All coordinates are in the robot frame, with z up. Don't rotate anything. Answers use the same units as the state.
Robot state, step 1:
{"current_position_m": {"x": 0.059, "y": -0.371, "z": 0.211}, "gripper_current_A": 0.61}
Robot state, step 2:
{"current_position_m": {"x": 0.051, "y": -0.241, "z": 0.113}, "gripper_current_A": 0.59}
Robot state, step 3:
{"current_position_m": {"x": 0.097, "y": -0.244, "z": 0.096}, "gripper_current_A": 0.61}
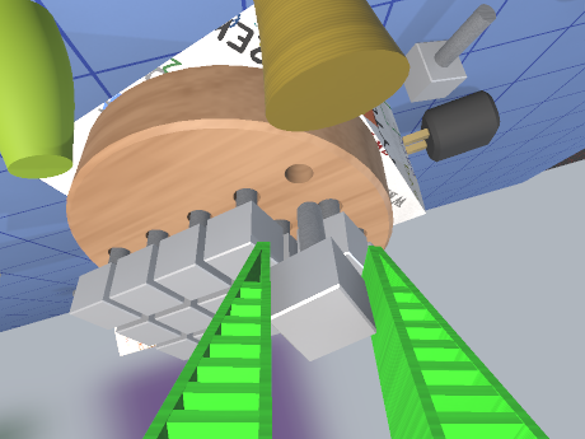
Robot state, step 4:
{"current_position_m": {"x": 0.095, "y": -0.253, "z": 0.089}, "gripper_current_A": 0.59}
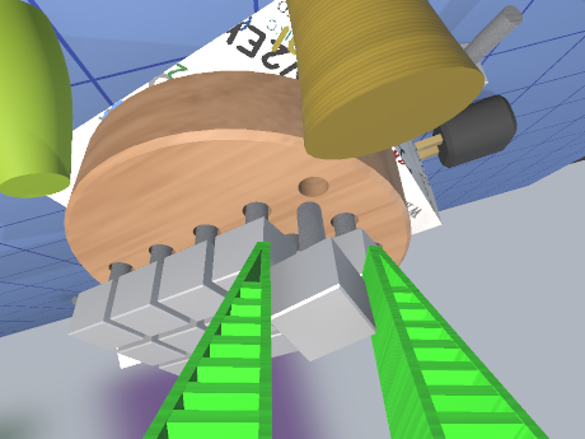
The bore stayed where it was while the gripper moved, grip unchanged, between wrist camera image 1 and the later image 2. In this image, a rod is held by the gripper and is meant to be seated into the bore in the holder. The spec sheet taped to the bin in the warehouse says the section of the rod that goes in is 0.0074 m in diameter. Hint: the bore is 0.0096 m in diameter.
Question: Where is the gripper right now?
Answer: {"x": 0.095, "y": -0.253, "z": 0.089}

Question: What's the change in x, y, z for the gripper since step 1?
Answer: {"x": 0.036, "y": 0.118, "z": -0.122}
